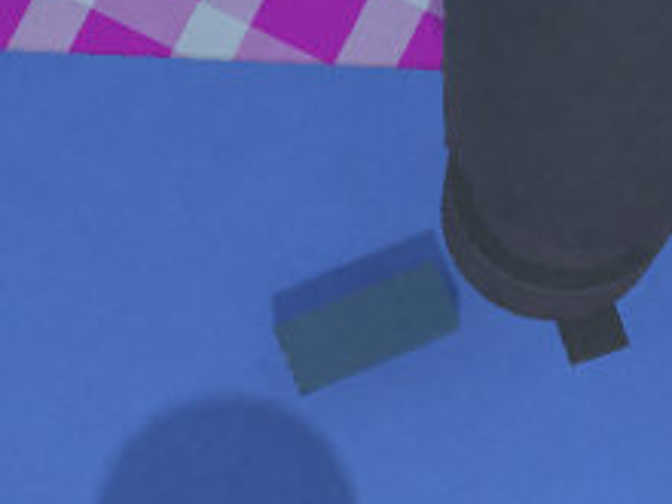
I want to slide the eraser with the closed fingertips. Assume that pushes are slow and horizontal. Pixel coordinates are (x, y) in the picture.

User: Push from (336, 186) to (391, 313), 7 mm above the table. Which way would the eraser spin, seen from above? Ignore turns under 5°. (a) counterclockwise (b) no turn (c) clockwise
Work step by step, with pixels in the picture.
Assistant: In the picture, it goes mostly down.
The center of mass is at (366, 328).
The push's line passes right of the center of mass.
Pushing down, right of the center of mass, turns it clockwise.
Answer: c
